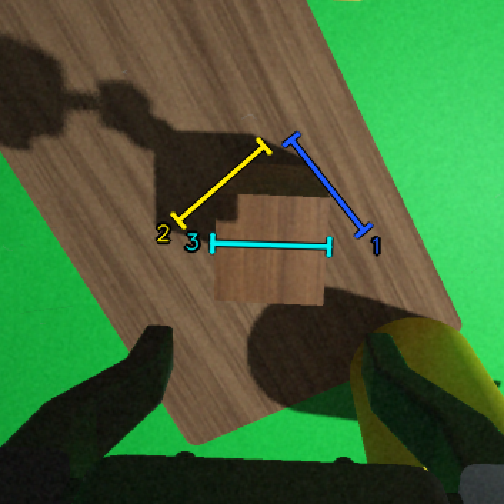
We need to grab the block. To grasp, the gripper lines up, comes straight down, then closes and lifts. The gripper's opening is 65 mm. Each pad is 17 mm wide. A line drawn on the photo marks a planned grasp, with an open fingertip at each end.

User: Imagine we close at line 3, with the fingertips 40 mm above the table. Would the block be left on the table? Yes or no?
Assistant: No
